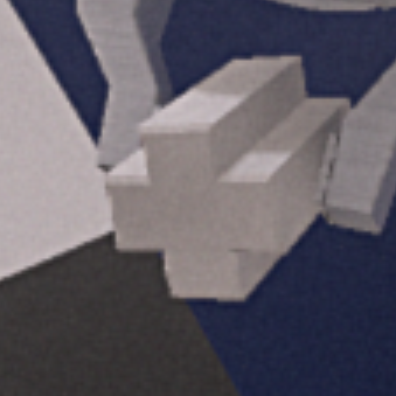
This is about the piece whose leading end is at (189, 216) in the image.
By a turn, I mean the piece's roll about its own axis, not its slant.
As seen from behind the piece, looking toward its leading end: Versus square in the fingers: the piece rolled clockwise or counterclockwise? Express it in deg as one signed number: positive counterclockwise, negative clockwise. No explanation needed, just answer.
-11
